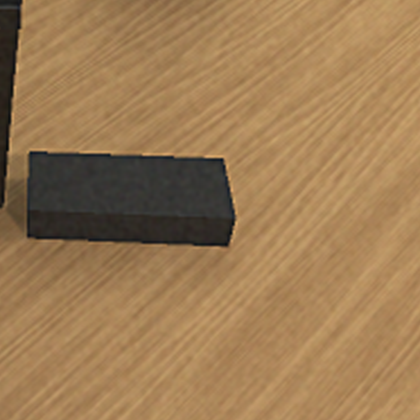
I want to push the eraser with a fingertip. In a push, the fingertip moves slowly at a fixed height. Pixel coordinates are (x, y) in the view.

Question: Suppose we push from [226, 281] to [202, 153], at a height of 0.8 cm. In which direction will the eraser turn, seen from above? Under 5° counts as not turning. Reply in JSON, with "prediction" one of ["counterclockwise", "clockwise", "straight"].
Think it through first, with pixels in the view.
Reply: In the view, it goes mostly up.
The center of mass is at [126, 197].
The push's line passes right of the center of mass.
Pushing up, right of the center of mass, turns it counterclockwise.
Answer: {"prediction": "counterclockwise"}
